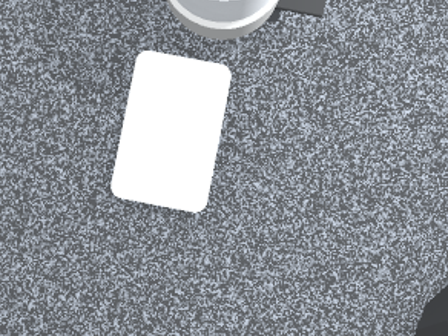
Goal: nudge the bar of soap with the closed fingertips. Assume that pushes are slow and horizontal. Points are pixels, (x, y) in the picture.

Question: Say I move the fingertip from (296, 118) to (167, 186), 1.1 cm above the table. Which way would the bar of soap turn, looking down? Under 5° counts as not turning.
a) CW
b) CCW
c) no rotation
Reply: a
